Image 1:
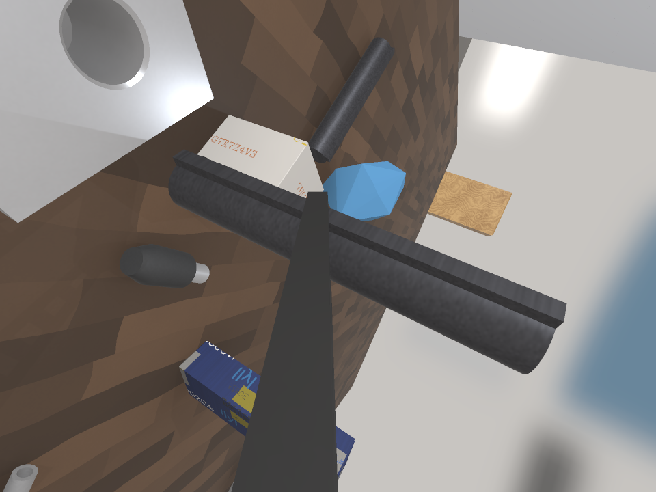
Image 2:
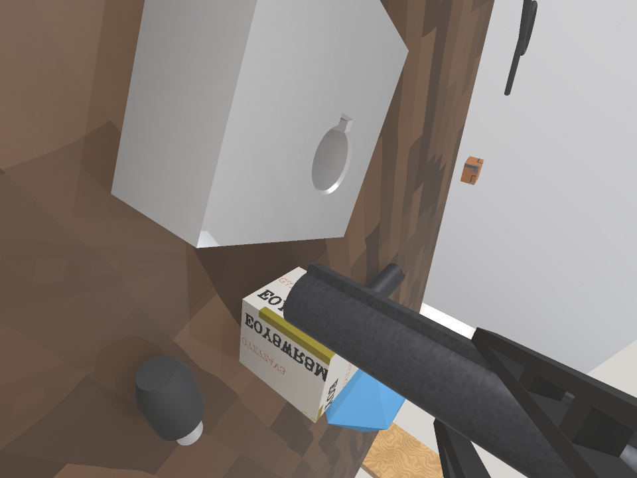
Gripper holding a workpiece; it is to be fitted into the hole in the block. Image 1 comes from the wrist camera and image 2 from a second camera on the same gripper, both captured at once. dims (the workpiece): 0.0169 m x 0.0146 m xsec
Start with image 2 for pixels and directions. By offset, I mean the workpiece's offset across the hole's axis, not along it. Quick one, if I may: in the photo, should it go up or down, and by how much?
Up, 34 mm
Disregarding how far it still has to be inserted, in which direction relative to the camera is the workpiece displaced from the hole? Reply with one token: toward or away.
away
